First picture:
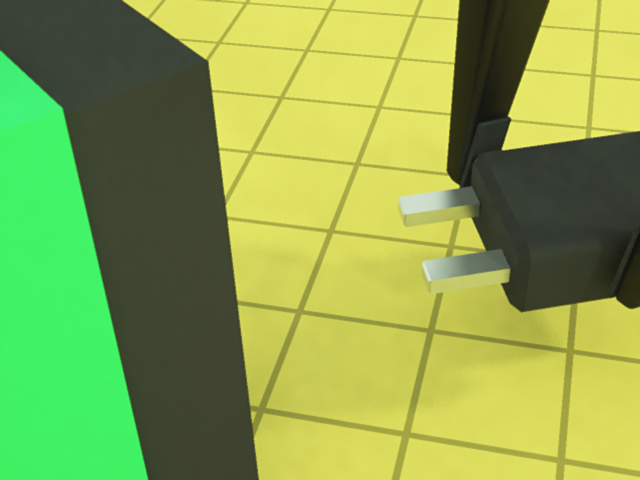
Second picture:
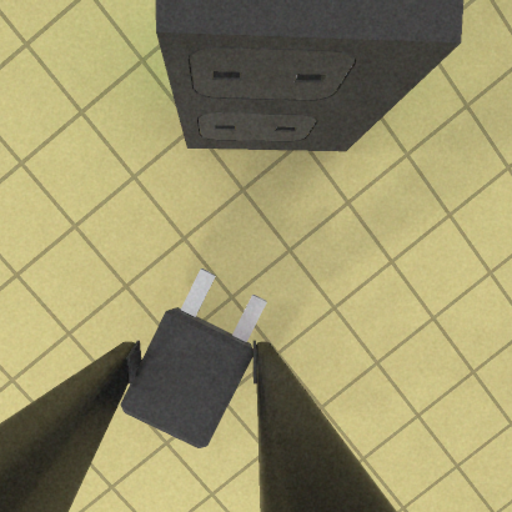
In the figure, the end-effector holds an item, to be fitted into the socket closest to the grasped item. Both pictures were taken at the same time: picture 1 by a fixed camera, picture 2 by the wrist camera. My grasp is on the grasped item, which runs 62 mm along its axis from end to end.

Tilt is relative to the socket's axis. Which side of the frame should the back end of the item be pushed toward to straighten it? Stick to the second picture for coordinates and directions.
Right
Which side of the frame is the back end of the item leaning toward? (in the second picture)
Left
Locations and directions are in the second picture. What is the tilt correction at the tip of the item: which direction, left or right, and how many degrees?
Left, 26°
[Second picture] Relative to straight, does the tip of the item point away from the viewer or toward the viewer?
away
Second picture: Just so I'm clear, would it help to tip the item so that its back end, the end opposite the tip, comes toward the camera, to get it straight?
No
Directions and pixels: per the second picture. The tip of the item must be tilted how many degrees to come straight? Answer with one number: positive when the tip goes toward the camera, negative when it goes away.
+2°
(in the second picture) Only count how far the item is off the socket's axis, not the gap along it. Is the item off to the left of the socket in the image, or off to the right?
It's off to the left.
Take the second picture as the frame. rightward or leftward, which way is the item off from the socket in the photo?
leftward
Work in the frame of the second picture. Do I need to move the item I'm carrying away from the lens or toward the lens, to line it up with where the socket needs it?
I need to move it toward the lens.
